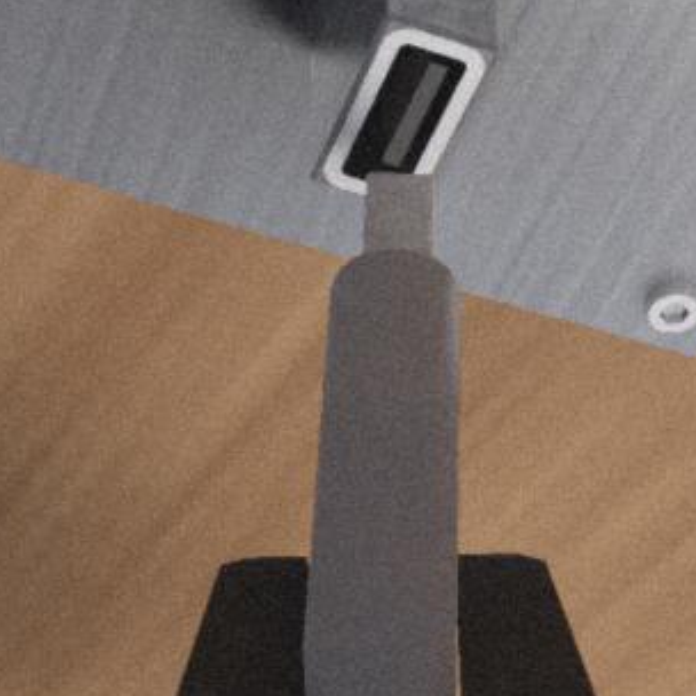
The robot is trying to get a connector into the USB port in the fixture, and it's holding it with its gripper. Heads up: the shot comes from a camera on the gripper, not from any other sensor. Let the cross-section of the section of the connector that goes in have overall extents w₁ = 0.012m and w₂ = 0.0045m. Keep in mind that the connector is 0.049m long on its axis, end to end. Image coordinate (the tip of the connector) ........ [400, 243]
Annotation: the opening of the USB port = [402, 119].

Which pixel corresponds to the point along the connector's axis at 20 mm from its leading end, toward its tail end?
[392, 436]
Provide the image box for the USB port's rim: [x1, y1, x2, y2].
[337, 40, 470, 192]
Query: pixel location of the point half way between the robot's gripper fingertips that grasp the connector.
[383, 575]
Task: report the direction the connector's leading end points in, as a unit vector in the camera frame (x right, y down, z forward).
[0.03, -0.72, 0.70]
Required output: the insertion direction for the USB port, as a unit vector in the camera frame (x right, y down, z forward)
[-0.01, -0.77, 0.64]
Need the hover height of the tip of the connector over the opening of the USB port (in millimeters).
12
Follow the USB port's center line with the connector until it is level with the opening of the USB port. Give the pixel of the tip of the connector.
[397, 127]
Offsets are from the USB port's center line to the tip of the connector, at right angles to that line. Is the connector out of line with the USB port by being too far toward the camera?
No
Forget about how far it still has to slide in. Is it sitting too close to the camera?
No
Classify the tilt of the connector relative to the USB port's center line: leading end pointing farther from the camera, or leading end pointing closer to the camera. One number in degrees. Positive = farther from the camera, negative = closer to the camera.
4.9
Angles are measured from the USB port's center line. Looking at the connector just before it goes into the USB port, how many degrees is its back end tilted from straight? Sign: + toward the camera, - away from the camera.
+4.9°
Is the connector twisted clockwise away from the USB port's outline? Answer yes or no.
No
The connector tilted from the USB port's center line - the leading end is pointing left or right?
right
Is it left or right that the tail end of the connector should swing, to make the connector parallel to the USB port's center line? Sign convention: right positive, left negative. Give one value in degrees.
2.3
